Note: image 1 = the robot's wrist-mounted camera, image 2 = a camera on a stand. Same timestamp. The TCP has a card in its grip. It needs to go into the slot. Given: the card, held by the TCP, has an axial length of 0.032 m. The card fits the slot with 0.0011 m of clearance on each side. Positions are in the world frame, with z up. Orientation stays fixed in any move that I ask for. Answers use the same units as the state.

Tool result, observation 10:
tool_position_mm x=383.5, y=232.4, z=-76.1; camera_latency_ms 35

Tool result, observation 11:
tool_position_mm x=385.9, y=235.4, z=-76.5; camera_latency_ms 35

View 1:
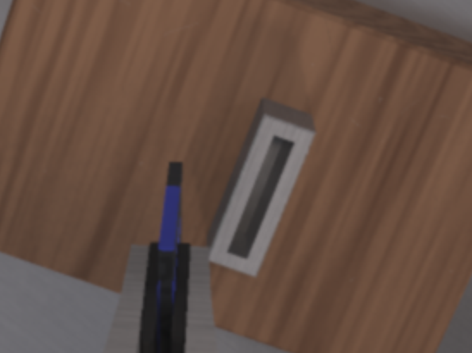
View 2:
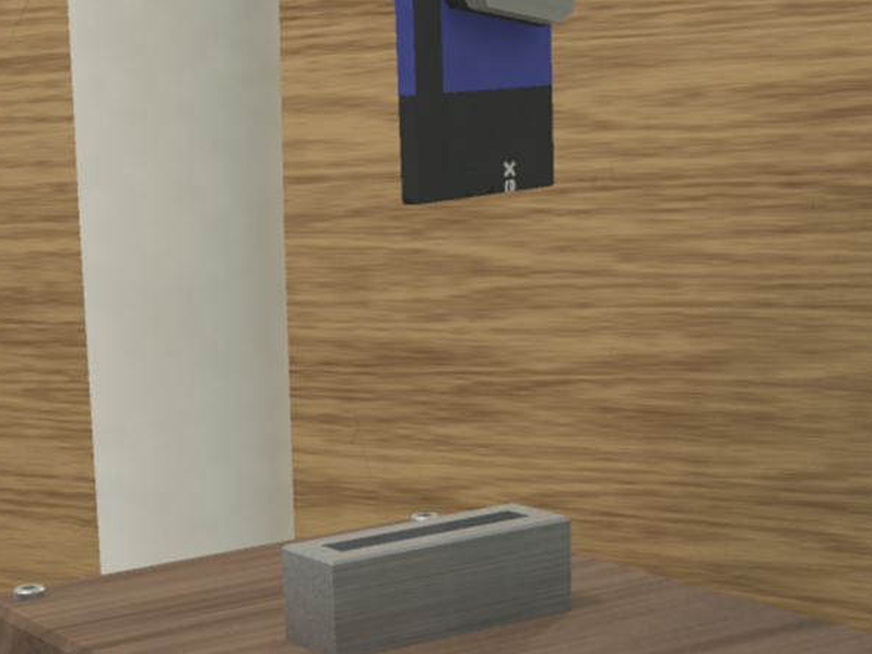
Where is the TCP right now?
x=385.9, y=235.4, z=-76.5
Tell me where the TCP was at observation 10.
x=383.5, y=232.4, z=-76.1
